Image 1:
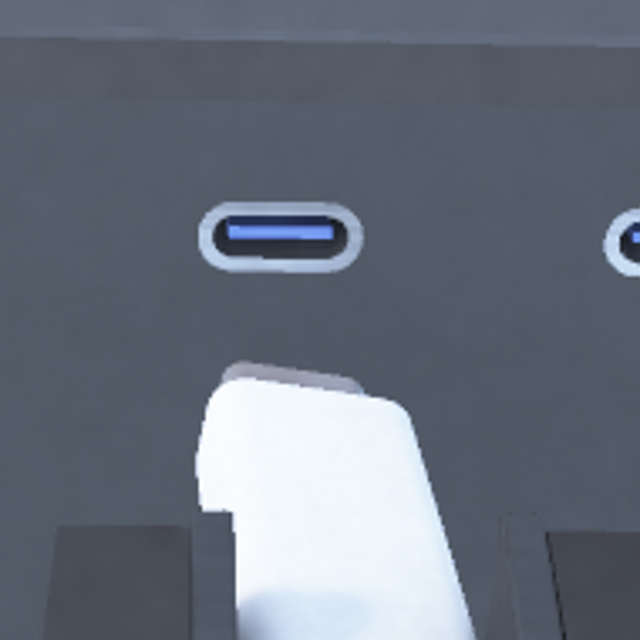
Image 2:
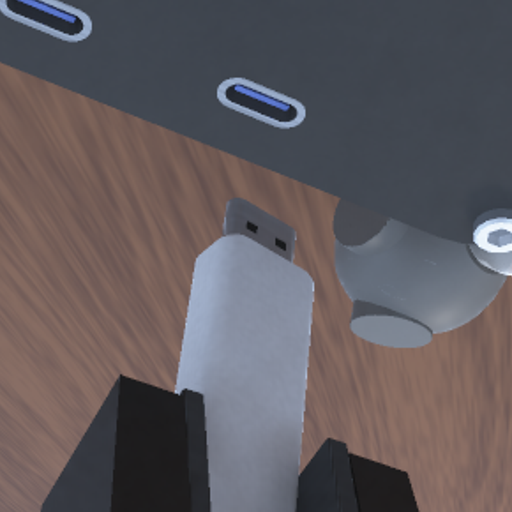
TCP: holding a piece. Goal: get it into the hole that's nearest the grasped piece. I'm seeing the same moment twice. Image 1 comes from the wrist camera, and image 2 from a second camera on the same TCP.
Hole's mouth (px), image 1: (280, 237)

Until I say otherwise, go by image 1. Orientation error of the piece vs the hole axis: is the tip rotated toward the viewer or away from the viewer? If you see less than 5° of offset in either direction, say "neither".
neither
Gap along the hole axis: 18.7 mm

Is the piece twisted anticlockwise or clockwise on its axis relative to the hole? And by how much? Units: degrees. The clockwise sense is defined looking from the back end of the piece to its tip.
10° clockwise

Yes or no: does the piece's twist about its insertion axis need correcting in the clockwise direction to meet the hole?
No
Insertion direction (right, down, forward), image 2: [0.10, -0.78, 0.62]
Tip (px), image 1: (291, 387)
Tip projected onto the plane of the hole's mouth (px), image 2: (270, 91)
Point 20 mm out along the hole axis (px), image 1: (294, 363)
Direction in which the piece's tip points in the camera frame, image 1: [-0.06, -0.38, 0.92]

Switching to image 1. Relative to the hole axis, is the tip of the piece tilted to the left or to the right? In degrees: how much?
2° left

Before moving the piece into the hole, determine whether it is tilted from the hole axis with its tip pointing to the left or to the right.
Left
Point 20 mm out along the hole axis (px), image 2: (251, 238)
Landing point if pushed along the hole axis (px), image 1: (279, 267)
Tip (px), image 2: (261, 218)

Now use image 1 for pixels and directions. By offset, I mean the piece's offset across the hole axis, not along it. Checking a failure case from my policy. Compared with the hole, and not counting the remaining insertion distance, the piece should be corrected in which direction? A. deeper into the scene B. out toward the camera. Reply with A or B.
B

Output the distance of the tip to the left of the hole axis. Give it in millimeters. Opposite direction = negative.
0.3
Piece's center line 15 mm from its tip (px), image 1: (317, 510)
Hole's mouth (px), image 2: (261, 103)
